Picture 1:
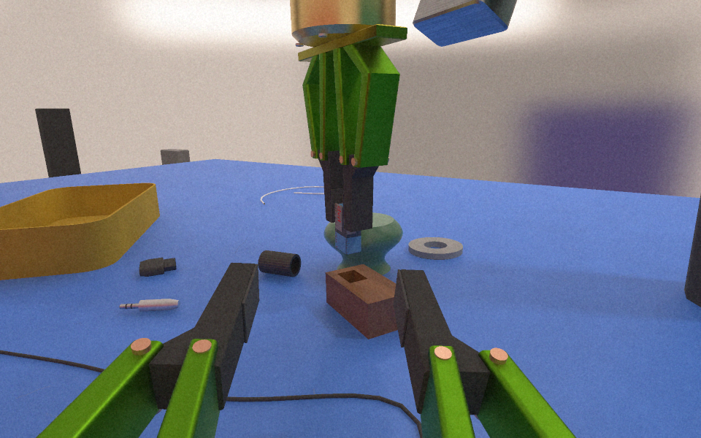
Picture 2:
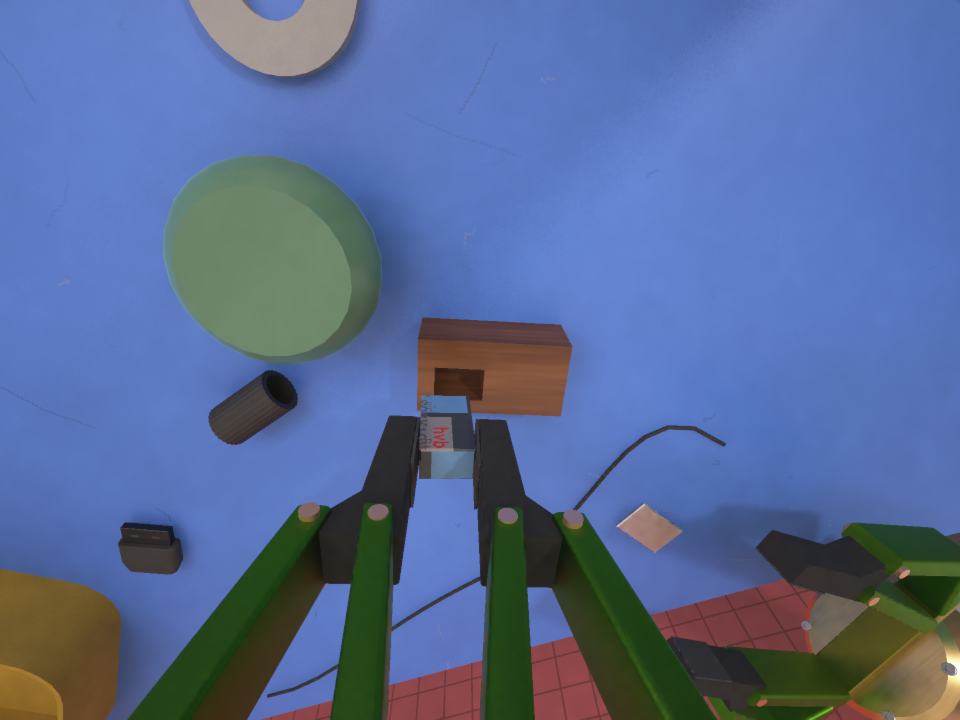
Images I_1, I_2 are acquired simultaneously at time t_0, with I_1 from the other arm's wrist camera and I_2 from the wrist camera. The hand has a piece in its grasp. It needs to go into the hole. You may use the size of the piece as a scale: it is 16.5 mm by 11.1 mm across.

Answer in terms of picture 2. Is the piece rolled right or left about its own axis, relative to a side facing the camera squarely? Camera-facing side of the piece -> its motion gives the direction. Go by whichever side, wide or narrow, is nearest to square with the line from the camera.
Right
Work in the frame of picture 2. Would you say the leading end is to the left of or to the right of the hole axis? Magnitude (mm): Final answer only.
4.9 mm left
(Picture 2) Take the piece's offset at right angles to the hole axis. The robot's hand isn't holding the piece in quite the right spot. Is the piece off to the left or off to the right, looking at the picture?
It's off to the left.
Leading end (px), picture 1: (347, 249)
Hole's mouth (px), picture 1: (352, 276)
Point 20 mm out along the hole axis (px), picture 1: (351, 248)
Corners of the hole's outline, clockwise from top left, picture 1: (336, 273), (354, 269), (367, 278), (350, 283)
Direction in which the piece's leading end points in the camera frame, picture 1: [-0.01, 0.96, 0.29]
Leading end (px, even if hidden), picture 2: (444, 408)
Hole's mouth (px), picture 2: (458, 384)
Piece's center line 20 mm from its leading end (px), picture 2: (446, 441)
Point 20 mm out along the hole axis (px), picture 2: (458, 411)
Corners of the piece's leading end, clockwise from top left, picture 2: (423, 396), (467, 396), (465, 420), (422, 420)
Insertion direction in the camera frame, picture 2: [-0.04, -0.43, 0.90]
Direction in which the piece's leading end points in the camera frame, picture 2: [-0.09, -0.43, 0.90]
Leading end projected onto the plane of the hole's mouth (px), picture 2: (446, 384)
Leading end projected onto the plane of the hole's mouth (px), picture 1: (348, 274)
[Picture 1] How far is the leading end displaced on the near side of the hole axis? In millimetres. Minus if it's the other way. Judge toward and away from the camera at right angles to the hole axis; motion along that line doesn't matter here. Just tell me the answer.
-4.2
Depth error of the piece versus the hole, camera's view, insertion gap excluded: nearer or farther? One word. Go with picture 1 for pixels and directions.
farther
